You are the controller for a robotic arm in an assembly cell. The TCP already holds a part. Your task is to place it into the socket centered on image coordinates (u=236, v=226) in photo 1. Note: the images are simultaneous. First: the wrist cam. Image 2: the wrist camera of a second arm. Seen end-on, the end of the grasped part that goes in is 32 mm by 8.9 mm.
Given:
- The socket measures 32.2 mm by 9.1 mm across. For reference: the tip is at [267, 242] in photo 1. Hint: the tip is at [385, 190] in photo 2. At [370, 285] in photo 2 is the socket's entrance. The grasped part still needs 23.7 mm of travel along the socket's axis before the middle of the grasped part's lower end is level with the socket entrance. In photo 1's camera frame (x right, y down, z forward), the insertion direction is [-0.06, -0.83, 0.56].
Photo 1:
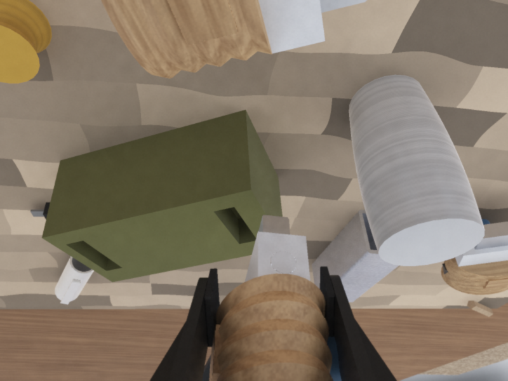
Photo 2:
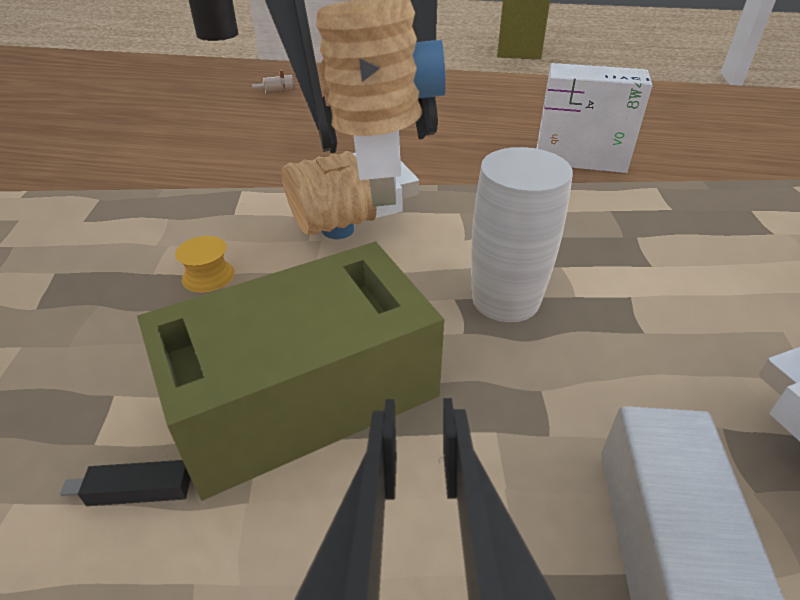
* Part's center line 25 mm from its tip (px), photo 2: [377, 127]
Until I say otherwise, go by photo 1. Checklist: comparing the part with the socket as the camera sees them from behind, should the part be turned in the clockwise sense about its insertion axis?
No
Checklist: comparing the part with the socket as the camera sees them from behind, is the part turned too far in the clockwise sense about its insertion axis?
Yes
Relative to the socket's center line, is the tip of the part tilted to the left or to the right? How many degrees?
Right, 3°
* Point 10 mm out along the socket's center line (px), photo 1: [237, 247]
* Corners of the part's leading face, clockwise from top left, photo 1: [262, 214], [287, 217], [271, 267], [249, 265]
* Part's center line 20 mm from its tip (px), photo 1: [268, 292]
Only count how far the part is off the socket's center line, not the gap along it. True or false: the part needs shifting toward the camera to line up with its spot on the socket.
False
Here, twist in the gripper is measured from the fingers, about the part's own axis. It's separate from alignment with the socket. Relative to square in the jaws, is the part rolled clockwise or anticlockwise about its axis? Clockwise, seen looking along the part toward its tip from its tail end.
Clockwise
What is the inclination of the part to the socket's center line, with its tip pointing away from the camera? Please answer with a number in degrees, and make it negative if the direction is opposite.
9
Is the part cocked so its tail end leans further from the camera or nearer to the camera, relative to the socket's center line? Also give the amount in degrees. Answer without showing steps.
Nearer, 9°
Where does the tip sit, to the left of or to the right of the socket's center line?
Right
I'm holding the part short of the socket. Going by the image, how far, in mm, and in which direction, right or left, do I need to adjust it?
11.6 mm, left
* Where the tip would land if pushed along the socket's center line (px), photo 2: [386, 239]
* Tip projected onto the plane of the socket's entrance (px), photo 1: [262, 188]
